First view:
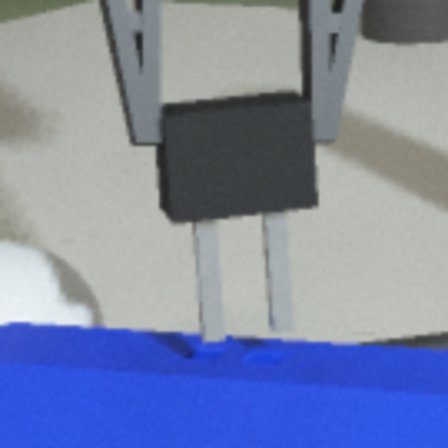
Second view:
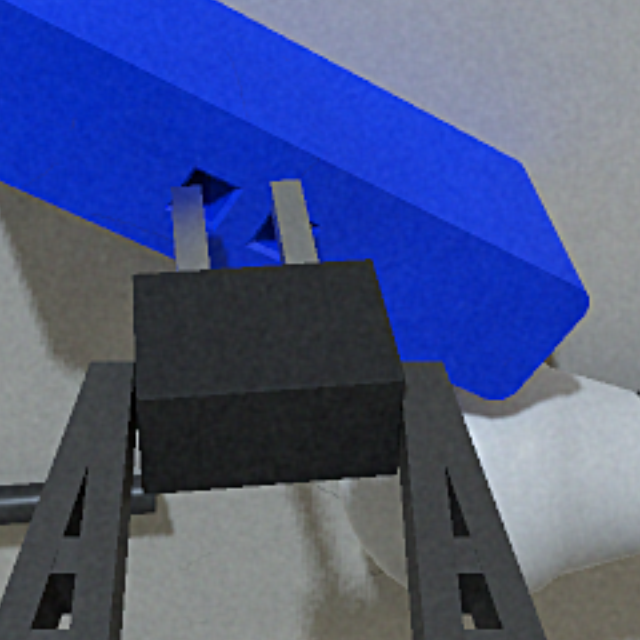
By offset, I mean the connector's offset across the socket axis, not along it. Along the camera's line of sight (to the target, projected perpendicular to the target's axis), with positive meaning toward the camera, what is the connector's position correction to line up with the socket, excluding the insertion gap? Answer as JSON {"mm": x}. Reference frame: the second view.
{"mm": -7.3}
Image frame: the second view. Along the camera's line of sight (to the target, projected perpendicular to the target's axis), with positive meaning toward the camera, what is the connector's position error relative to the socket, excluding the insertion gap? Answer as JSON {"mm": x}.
{"mm": 7.3}
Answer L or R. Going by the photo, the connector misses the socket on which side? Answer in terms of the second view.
L
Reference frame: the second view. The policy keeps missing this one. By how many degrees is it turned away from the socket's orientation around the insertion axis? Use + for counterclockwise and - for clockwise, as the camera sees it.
32°
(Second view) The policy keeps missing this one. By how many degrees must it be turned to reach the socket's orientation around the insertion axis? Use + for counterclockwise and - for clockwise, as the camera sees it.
-32°
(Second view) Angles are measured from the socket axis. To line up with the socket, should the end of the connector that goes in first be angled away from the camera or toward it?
away
